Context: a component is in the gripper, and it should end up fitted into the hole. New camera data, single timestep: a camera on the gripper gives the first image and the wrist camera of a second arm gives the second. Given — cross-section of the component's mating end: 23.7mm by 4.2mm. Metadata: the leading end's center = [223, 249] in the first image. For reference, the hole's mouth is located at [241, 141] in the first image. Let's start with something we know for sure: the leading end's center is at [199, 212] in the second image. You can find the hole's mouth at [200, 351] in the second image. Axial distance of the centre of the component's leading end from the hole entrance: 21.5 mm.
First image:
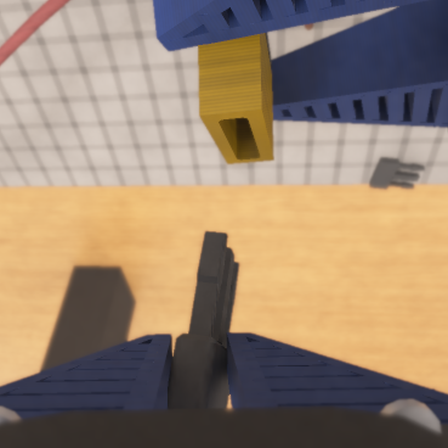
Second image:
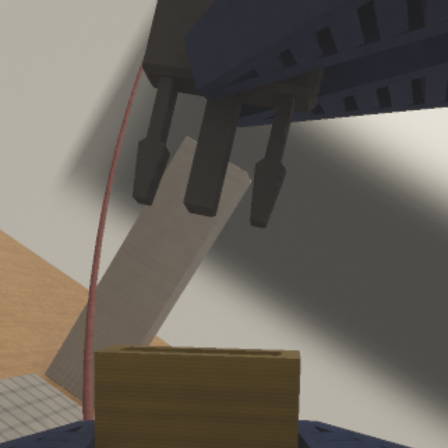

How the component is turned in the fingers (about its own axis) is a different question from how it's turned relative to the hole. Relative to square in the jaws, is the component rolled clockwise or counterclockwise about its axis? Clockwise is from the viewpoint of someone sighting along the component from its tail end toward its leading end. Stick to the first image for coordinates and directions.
counterclockwise

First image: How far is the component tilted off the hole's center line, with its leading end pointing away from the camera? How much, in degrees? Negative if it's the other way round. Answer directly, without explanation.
10

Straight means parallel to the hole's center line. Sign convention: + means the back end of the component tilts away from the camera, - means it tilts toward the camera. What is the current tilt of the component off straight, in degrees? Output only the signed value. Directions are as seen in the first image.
-10

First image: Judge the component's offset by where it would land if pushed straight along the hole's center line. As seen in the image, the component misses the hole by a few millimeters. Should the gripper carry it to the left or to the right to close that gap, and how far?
To the right, 4.1 mm

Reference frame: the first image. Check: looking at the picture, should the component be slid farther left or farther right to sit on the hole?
Farther right

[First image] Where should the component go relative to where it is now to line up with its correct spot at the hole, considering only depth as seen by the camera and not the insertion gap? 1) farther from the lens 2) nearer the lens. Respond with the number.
2

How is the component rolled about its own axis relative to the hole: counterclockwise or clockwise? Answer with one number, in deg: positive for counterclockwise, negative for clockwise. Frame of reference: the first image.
-1

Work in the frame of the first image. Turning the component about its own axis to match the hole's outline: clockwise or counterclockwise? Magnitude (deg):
counterclockwise, 1°

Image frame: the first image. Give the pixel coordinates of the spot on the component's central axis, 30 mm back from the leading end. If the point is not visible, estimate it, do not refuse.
[200, 400]

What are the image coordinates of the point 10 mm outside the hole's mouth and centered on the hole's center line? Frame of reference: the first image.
[243, 190]

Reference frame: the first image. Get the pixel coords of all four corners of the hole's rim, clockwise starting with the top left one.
[217, 120], [247, 117], [261, 158], [237, 160]

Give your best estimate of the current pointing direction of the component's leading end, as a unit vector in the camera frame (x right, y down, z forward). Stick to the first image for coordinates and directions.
[0.16, -0.96, 0.22]

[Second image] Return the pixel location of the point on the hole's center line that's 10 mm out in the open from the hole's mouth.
[201, 285]

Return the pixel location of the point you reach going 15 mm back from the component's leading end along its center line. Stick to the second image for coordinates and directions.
[220, 119]

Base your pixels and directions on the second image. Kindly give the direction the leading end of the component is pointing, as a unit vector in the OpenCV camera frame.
[-0.23, 0.97, 0.01]

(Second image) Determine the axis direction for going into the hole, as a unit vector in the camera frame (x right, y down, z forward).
[-0.01, 0.99, 0.12]

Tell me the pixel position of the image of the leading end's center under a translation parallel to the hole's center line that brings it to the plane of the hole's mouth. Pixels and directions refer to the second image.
[197, 348]

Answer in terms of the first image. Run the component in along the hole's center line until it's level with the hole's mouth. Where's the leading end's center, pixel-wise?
[221, 145]
